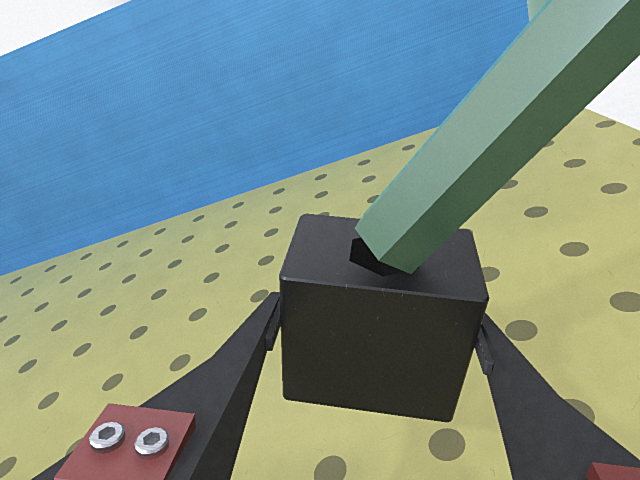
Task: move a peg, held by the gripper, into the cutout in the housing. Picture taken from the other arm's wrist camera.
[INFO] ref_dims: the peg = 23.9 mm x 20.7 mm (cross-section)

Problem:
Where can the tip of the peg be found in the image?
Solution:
[386, 242]
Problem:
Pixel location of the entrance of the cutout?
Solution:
[384, 253]
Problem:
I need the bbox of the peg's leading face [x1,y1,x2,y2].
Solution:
[355, 214, 415, 272]
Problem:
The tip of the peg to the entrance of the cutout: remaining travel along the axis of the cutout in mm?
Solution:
7.1 mm
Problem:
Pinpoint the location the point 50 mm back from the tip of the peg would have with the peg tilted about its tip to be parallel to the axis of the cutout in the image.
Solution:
[409, 64]
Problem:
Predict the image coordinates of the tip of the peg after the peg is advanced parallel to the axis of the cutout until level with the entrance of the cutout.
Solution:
[384, 261]
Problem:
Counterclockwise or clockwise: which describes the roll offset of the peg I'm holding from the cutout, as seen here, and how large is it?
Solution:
Clockwise, 12.5°.
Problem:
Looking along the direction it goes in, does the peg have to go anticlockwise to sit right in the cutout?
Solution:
Yes
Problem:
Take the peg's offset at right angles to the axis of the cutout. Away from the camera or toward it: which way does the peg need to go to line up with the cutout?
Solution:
away
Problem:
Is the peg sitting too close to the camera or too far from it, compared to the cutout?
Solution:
Too close
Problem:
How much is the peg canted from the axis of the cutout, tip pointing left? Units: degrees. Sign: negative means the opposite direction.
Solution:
+31.8
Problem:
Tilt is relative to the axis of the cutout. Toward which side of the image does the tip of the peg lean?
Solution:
Left
